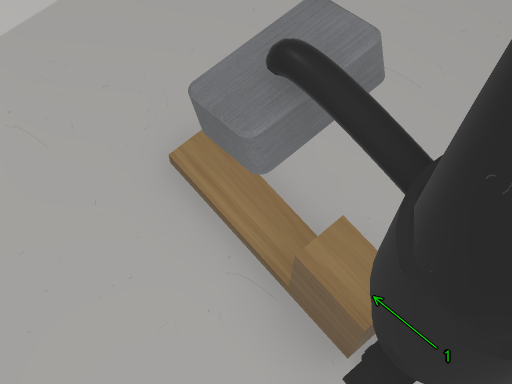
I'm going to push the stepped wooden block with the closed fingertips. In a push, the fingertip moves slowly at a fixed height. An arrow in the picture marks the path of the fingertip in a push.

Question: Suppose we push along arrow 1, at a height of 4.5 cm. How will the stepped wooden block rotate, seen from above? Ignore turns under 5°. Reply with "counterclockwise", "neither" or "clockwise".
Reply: neither
